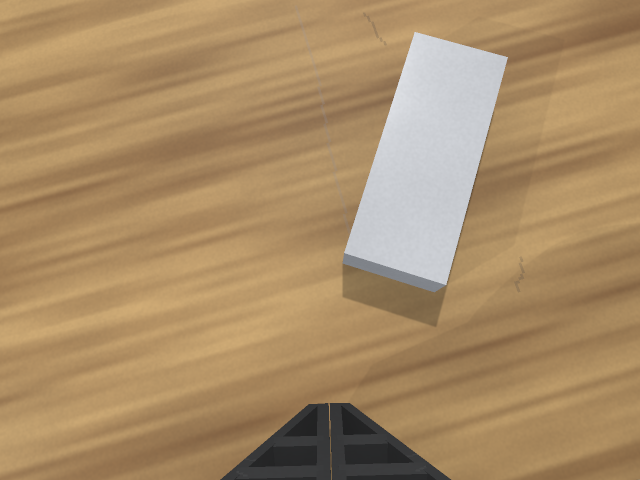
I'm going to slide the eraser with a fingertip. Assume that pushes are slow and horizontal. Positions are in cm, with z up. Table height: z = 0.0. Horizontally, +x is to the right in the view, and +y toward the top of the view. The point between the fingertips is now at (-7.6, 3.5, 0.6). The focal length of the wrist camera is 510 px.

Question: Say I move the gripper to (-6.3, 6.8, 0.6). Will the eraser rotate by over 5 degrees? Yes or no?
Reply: No

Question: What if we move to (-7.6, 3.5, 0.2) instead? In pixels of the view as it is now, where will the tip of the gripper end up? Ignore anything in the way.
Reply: (329, 416)
